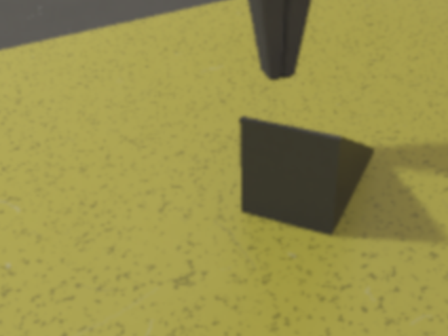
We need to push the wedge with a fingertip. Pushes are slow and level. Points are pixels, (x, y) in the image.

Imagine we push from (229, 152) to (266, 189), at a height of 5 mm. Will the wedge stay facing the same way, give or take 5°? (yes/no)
no
